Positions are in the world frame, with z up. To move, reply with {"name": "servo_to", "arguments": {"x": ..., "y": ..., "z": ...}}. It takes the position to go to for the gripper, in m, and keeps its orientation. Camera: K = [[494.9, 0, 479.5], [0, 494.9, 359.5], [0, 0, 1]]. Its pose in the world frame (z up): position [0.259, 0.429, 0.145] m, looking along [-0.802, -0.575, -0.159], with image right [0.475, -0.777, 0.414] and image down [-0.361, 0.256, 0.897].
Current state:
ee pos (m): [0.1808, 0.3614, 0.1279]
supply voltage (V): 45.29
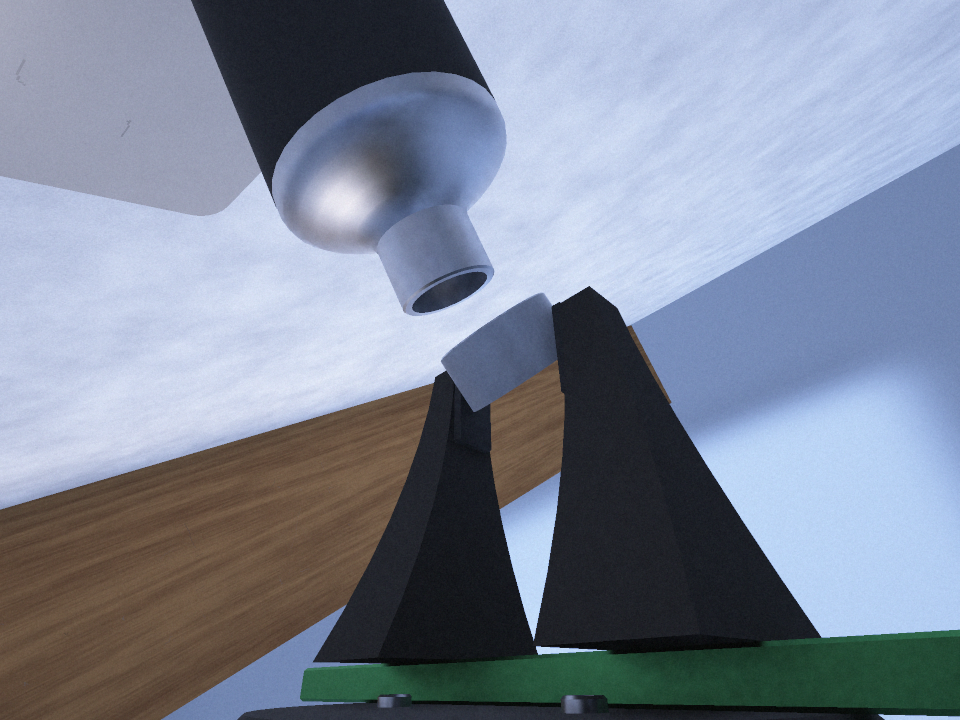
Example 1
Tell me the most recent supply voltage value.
45.29 V
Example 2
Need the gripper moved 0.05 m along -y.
{"name": "servo_to", "arguments": {"x": 0.1808, "y": 0.3114, "z": 0.1279}}
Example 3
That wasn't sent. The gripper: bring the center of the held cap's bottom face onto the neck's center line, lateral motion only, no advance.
{"name": "servo_to", "arguments": {"x": 0.1764, "y": 0.3641, "z": 0.1279}}
